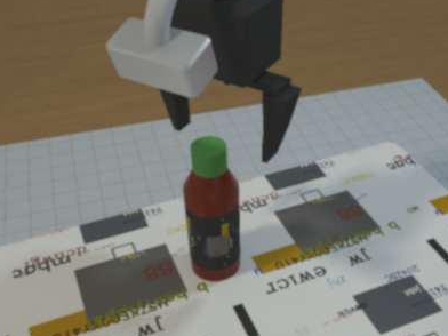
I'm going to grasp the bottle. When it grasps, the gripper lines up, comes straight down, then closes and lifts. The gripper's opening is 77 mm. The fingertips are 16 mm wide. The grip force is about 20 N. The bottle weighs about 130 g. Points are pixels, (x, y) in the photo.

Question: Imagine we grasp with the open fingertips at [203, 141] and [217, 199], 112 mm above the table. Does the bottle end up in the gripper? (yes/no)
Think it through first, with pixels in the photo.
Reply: Way in: clear.
The fingers overlap it by 20 mm from their tips.
Width at the pads: 27 mm
Once gripped, the pads press on it head-on.
Weight: about 130 g
Center of mass: [213, 218], 0 mm horizontally from the middle of where it's gripped
The pads can hold that.
Answer: yes
